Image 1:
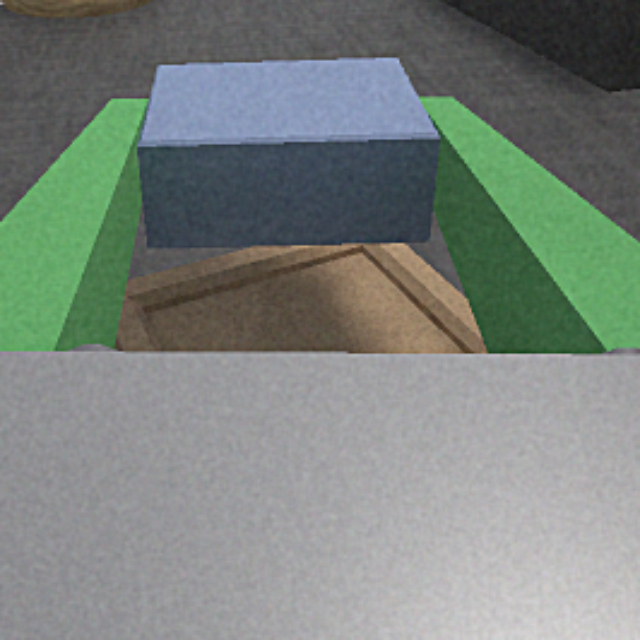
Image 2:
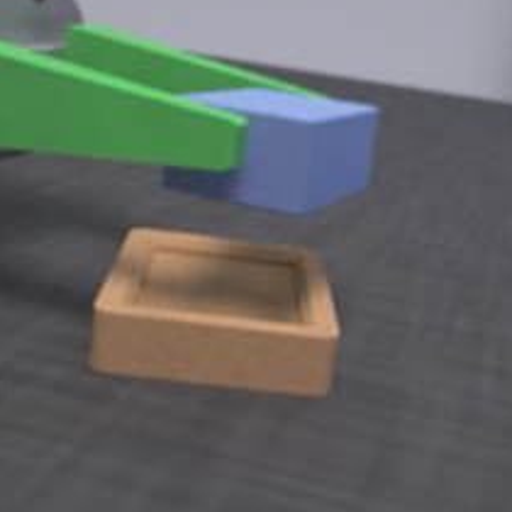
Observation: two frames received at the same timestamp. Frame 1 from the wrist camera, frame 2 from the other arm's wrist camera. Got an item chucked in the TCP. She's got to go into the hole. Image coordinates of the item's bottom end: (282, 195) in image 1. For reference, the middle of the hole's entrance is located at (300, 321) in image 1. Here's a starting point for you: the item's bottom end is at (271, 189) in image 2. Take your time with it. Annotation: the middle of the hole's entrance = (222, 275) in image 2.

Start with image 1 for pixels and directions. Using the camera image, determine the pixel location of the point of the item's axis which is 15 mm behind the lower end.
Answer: (281, 123)
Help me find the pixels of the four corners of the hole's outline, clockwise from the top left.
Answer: (141, 299), (362, 238), (476, 346), (211, 441)
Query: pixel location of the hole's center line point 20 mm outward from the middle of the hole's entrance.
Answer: (303, 232)
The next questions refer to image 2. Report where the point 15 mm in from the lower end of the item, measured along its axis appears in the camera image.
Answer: (279, 125)
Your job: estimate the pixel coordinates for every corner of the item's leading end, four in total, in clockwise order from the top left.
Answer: (165, 189), (249, 167), (363, 189), (299, 217)
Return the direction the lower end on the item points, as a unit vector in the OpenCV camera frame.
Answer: [-0.12, 0.96, 0.24]
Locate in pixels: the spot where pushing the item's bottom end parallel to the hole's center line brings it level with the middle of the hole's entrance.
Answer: (259, 280)
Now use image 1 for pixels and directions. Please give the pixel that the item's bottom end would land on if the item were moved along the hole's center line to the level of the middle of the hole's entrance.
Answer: (280, 293)
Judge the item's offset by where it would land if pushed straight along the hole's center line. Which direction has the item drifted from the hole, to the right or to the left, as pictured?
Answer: It has drifted to the left.
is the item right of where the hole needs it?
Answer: no
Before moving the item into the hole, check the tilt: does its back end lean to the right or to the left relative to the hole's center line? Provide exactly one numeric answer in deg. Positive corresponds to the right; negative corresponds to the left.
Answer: -1
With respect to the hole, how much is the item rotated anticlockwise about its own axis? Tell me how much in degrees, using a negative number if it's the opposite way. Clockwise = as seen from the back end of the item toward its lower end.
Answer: -24
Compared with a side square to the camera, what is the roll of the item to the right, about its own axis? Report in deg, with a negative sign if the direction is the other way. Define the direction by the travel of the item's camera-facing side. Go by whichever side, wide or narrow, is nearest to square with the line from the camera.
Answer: 3
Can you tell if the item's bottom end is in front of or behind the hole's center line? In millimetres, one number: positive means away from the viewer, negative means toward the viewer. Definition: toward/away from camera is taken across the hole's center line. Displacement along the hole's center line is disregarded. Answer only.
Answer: 8
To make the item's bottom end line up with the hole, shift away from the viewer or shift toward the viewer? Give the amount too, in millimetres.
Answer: 8 mm toward
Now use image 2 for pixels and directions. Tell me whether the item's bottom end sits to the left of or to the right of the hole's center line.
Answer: Right
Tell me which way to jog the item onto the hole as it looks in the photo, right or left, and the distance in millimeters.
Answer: Left, 9 millimeters
